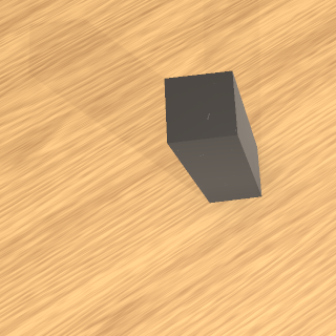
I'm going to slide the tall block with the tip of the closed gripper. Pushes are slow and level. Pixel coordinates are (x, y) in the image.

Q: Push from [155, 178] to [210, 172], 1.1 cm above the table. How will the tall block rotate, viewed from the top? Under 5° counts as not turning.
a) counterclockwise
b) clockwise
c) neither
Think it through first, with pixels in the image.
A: In the image, it goes mostly right.
The center of mass is at [219, 145]. Projected to the push's height, it's at [231, 169].
The push's line passes through the center of mass.
Pushing right, through the center of mass, slides it with almost no turn.
Answer: c
